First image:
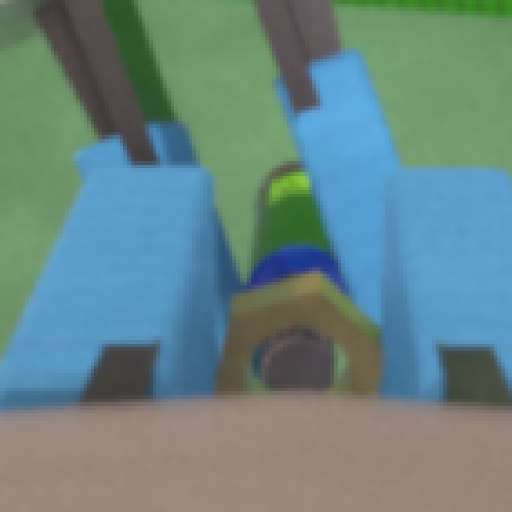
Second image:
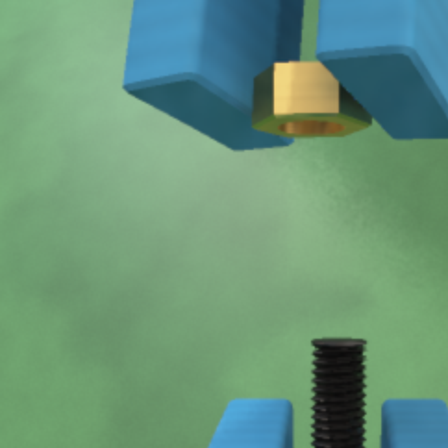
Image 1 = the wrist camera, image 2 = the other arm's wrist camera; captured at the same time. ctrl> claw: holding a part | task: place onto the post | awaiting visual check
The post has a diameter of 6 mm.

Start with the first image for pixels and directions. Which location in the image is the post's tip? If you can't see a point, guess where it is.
(298, 374)
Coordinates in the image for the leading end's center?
(298, 352)
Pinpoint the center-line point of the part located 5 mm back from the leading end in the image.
(298, 377)
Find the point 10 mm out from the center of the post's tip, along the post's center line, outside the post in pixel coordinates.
(298, 417)
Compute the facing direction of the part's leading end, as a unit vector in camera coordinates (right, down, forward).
[0.01, -0.29, 0.96]
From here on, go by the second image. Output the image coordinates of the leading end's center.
(311, 127)
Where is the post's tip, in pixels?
(339, 339)
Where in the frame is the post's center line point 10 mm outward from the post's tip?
(340, 243)
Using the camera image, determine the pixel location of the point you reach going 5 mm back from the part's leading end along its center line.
(311, 77)
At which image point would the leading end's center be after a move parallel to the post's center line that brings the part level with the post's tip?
(309, 345)
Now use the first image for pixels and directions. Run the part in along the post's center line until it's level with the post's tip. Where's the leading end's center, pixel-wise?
(298, 274)
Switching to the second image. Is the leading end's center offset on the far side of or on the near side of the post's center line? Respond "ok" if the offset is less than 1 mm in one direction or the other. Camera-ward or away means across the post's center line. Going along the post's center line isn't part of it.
Near side
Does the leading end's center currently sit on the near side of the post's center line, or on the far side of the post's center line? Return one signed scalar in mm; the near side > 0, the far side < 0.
+8
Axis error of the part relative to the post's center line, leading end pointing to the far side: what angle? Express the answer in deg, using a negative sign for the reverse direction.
0
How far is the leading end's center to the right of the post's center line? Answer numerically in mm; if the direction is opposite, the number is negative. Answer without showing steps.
-3
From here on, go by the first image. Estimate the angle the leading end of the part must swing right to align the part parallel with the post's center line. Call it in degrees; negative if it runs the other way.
0
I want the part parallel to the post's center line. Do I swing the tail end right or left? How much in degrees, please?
0 degrees
